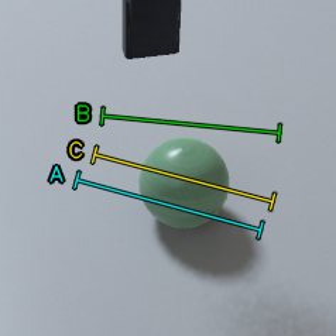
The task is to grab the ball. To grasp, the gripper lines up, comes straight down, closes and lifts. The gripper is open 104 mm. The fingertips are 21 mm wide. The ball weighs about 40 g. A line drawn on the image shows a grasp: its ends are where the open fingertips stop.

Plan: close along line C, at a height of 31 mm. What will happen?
It's held firmly, and lifts cleanly.
